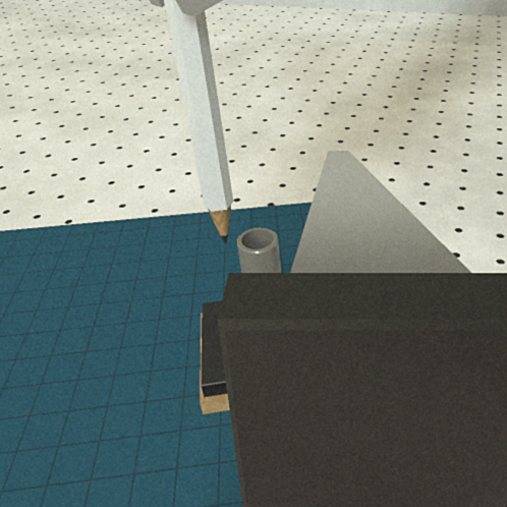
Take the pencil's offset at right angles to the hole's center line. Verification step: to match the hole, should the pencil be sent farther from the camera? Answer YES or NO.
YES
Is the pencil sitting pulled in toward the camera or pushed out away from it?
Pulled in toward the camera, 6 mm.
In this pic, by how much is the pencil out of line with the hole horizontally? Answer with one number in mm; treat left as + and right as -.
+9 mm
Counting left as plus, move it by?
-9 mm
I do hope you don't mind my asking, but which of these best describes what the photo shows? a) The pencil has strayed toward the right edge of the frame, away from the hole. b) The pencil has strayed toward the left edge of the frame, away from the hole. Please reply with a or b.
b
